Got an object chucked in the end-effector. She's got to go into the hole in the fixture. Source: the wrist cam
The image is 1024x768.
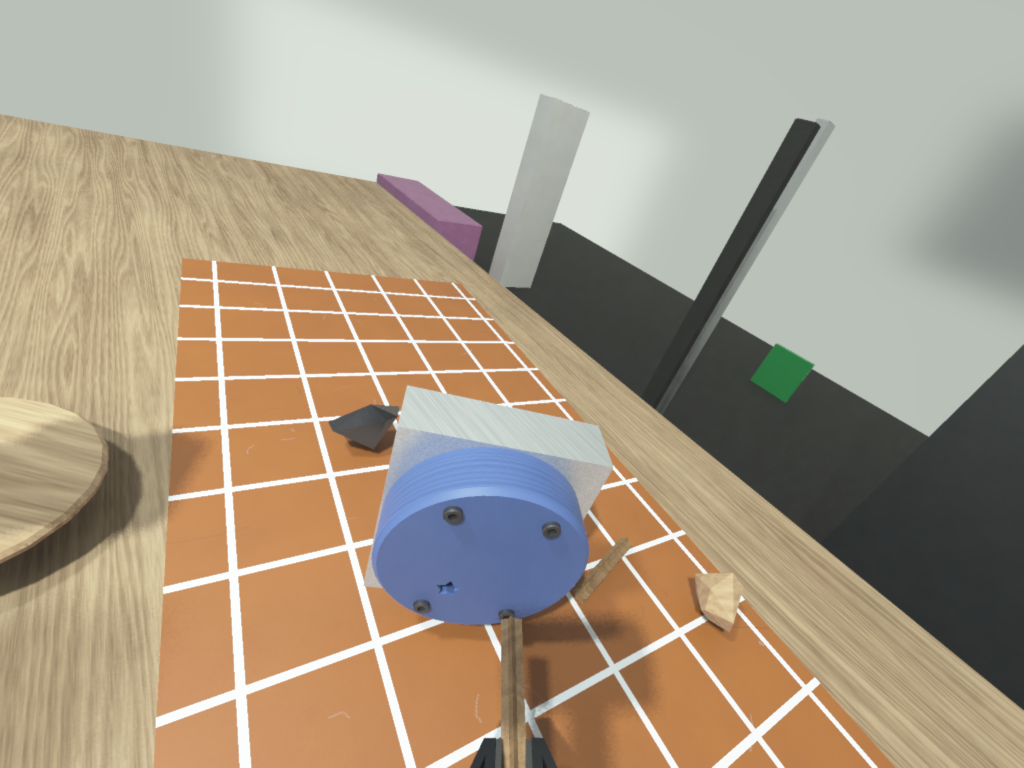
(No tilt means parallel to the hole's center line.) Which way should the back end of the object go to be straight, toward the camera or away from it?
Toward the camera, by 3°.

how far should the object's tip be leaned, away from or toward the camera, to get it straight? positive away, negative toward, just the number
+3°

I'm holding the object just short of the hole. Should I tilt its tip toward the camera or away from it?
Away from the camera.

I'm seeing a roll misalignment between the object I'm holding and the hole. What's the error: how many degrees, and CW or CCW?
17° CCW

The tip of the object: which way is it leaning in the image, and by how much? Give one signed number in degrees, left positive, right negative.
-3°

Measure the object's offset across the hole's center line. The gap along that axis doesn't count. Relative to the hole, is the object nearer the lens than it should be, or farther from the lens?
Farther

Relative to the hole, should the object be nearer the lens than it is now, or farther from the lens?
Nearer

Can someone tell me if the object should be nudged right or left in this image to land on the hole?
It should be nudged left.

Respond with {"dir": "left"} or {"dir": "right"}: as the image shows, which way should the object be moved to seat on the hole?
{"dir": "left"}
